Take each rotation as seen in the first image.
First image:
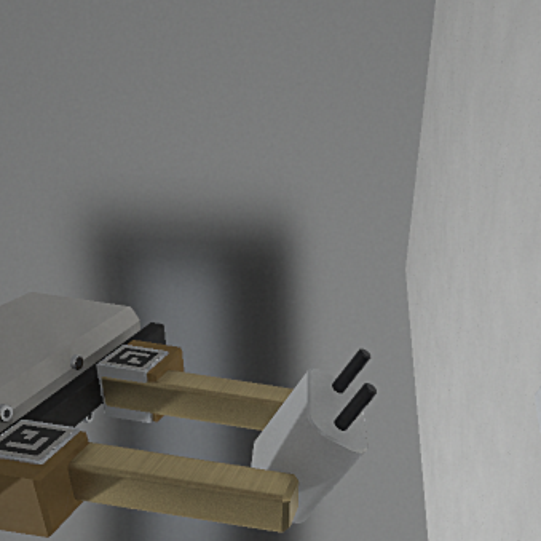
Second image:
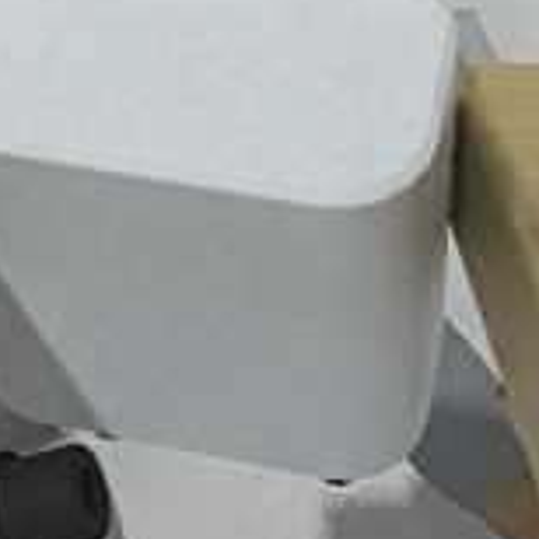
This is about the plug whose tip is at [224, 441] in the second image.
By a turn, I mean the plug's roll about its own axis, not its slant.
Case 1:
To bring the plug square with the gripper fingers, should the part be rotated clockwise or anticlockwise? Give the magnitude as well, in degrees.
Clockwise, 14°
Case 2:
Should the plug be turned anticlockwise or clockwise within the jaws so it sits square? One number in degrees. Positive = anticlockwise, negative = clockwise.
-14
